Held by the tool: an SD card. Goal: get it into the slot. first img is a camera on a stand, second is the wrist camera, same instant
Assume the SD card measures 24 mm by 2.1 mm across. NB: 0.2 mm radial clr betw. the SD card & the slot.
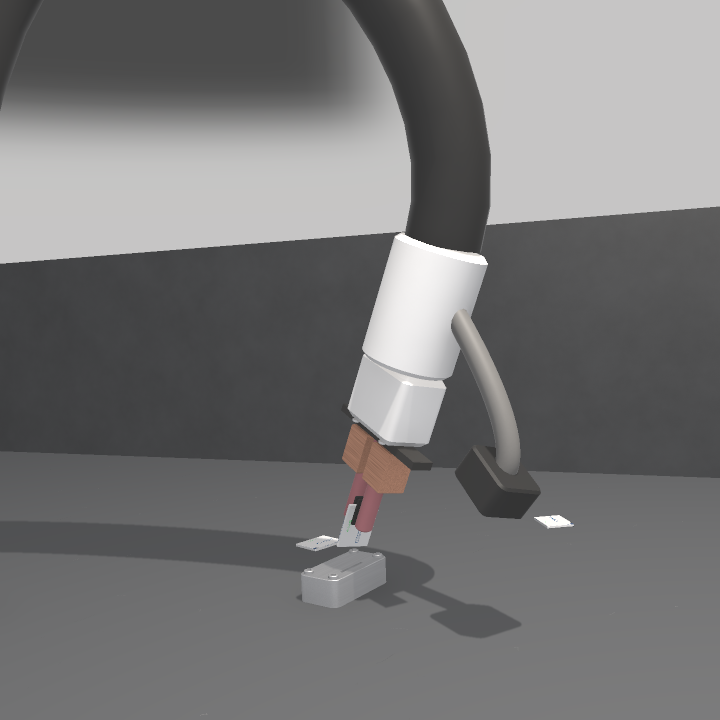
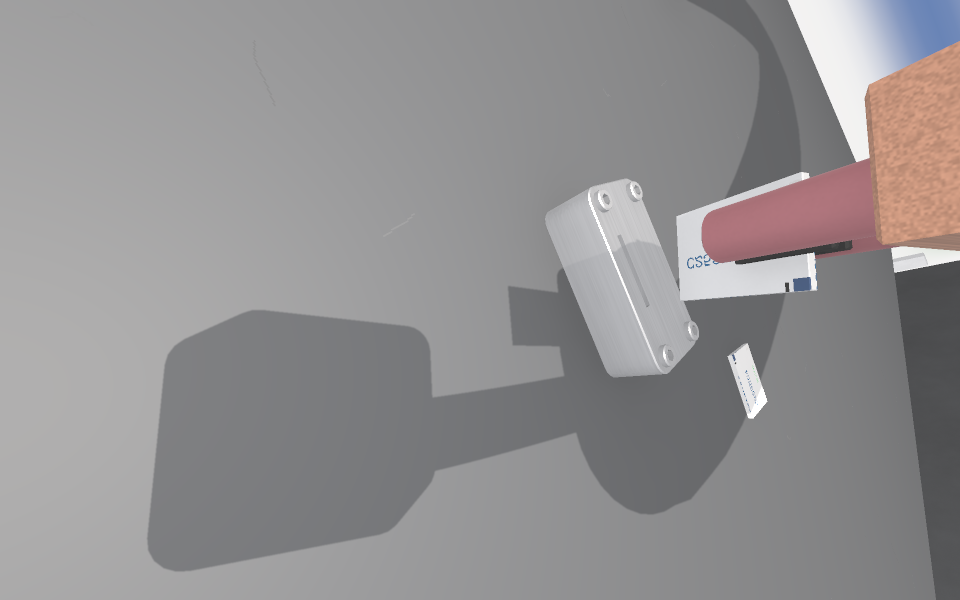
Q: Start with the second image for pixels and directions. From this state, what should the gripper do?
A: Tilt the SD card's tail end 4° up in the image and 21° farther from the camera, pivoting on its leading end. Turn it 22° counterclockwise, as seen from its tail end. Shift the SD card 0.7 mm up in the image and 0.6 mm farther from the camera. Then slide it straight in.
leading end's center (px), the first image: [351, 545]
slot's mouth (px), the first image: [351, 567]
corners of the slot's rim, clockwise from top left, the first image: [339, 571], [360, 562], [363, 562], [342, 572]
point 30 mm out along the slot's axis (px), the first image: [349, 524]
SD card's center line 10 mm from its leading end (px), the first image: [355, 533]
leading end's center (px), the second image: [680, 258]
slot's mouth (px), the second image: [633, 270]
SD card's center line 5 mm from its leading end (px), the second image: [695, 255]
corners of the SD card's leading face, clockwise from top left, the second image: [675, 216], [681, 217], [685, 300], [679, 300]
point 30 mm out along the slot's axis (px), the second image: [741, 236]
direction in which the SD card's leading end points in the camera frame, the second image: [-0.29, 0.07, 0.95]
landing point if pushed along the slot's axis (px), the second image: [633, 273]
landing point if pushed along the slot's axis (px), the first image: [352, 567]

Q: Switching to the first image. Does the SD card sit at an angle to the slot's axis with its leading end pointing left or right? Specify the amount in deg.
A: 18° left

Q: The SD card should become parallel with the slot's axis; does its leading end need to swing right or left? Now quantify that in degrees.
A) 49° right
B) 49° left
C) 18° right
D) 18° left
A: C
